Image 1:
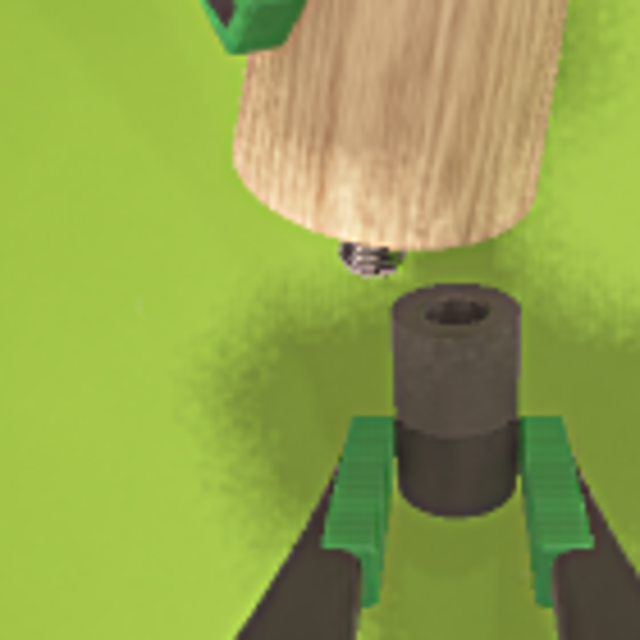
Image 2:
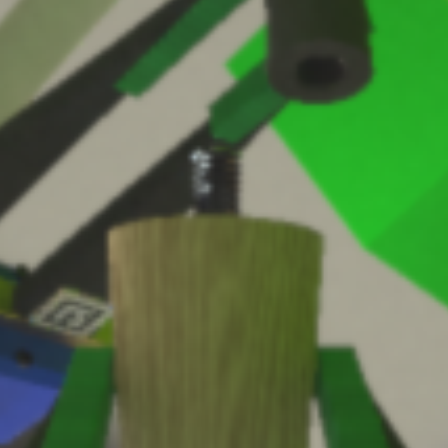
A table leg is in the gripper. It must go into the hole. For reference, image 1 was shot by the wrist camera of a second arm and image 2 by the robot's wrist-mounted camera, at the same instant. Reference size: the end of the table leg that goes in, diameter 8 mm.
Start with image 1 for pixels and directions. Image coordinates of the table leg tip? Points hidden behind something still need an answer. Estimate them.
(370, 258)

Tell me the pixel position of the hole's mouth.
(455, 309)

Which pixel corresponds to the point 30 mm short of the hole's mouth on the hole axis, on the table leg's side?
(453, 89)

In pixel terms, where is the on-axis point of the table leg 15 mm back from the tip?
(388, 148)

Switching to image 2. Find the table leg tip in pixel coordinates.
(217, 154)

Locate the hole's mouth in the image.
(320, 74)

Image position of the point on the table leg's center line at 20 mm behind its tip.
(216, 279)

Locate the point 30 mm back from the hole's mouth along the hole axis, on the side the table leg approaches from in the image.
(330, 235)

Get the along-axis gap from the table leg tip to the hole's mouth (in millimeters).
13.3

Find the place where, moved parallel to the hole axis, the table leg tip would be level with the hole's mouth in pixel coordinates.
(217, 88)

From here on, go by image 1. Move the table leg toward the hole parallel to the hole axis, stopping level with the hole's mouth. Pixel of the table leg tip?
(375, 359)

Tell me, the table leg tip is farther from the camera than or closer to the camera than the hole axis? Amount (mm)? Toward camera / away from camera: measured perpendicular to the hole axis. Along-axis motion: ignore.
13.7 mm closer

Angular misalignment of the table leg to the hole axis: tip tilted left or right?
Left

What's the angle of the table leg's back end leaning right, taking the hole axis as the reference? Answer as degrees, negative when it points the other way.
10

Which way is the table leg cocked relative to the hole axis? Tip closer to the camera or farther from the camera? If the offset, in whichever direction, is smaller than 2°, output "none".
Farther

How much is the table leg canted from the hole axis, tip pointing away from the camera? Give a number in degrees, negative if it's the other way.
14

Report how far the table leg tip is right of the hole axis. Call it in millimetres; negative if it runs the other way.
-10.4

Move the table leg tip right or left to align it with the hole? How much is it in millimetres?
10.4 mm right
